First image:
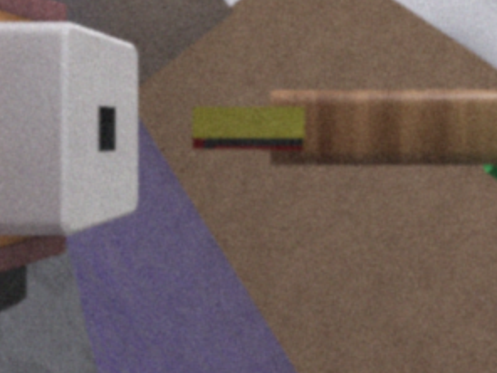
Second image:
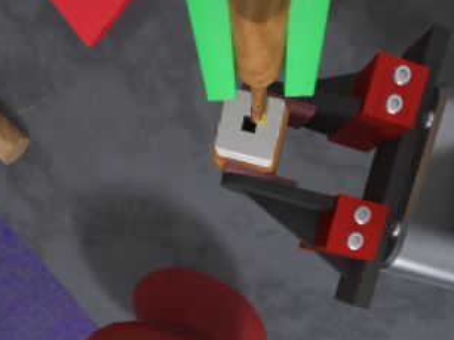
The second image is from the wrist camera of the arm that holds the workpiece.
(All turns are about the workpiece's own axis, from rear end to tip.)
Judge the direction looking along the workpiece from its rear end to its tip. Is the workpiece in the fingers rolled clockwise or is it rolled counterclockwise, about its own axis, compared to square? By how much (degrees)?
Clockwise, 14.8°
